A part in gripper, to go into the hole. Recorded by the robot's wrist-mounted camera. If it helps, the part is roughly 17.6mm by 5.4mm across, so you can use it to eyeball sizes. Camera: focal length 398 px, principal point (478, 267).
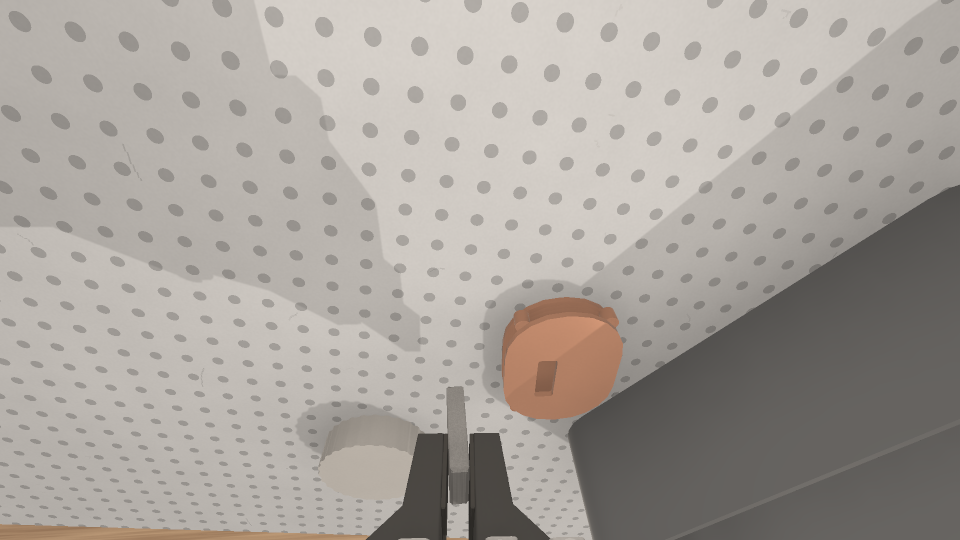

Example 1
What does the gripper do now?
Swing the part's rear end 3° left and 2° away from the camera, pivoting on its leading end. Twist it 2° counterclockwise, as seen from its rear end. Move the part 31.2 mm right and 3.2 mm away from the camera. Then slide it straight in.
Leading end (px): (454, 402)
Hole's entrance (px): (545, 379)
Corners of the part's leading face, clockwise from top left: (448, 386), (461, 385), (461, 418), (448, 419)
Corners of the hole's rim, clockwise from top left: (538, 361), (558, 360), (552, 395), (534, 396)
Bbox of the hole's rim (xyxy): [534, 360, 558, 396]
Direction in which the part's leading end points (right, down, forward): [-0.09, -0.54, 0.84]
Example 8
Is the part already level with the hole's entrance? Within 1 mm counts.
No
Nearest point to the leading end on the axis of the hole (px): (550, 399)
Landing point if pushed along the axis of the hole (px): (455, 382)
